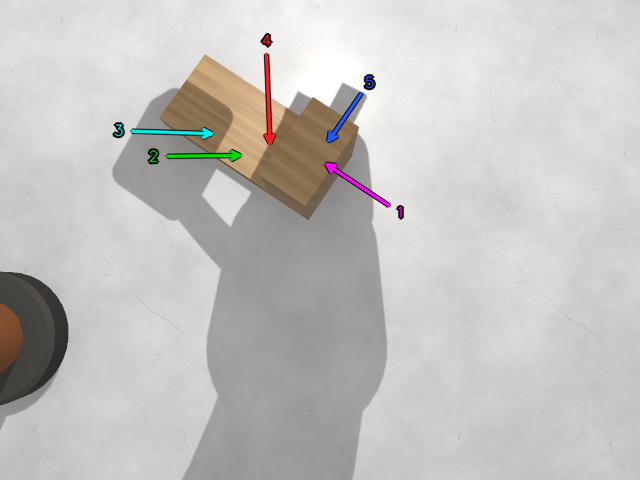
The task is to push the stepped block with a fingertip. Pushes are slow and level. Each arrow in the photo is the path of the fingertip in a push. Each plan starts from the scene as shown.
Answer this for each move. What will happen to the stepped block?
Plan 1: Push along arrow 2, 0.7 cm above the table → It slides, and turns clockwise by about 15° (seen from above).
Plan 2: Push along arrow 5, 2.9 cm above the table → It slides, and turns clockwise by about 15° (seen from above).
